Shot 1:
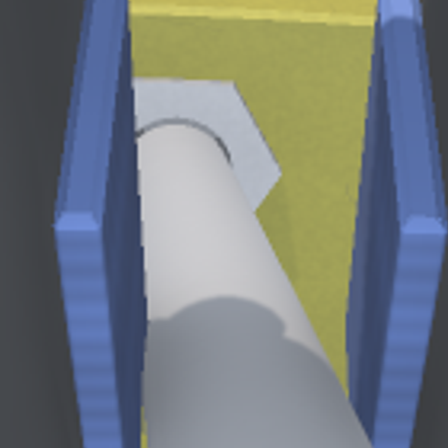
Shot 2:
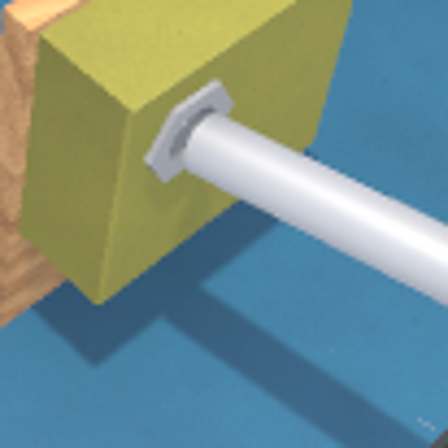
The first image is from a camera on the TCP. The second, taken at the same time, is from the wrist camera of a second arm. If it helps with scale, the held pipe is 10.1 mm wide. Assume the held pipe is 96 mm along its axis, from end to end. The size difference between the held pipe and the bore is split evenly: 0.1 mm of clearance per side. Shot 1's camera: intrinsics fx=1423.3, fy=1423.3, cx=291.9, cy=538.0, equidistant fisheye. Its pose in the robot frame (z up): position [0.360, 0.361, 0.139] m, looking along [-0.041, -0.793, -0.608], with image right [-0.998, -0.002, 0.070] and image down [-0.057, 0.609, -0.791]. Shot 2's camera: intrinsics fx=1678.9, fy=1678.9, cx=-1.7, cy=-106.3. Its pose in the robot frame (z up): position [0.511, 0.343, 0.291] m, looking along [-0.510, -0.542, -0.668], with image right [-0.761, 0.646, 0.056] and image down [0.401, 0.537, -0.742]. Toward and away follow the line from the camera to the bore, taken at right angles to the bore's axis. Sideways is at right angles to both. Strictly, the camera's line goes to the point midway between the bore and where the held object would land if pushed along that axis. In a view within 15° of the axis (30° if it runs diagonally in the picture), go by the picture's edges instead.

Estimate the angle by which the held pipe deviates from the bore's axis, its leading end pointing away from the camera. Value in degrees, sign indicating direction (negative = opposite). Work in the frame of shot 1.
12

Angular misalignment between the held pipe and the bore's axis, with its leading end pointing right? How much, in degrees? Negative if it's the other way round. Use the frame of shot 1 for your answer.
-5

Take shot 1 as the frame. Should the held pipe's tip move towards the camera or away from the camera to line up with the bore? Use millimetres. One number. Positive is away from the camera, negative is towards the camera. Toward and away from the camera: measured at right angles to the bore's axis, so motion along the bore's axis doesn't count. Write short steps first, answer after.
Shot 1: leading end at (174, 179), bore at (175, 169)
Shot 2: leading end at (204, 143), bore at (192, 133)
Let g be the gap along the axis, d the offset away from shot 1's camera, and s the offset to the right in shot 1
s ≈ 0.0 mm
In shot 1 it looks 0.9 mm out along the axis: 0.39 g + 0.92 d = 0.9
In shot 2 it looks 2.3 mm out along the axis: 0.93 g + 0.28 d + 0.24 s = 2.3
Solving: g = 2.5 mm, d = -0.1 mm
Final answer: 0.1
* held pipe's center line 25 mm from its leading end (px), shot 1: (194, 245)
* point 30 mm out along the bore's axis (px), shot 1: (157, 326)
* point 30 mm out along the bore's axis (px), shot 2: (339, 255)
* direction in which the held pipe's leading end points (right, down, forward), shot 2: [-0.73, -0.32, 0.60]
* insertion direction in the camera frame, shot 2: [-0.67, -0.53, 0.53]
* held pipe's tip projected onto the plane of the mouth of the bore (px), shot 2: (192, 133)
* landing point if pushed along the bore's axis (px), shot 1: (175, 168)

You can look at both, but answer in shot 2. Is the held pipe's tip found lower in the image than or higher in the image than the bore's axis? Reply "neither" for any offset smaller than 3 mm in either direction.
neither

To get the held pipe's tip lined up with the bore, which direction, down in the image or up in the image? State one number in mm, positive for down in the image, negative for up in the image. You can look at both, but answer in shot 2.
0.0
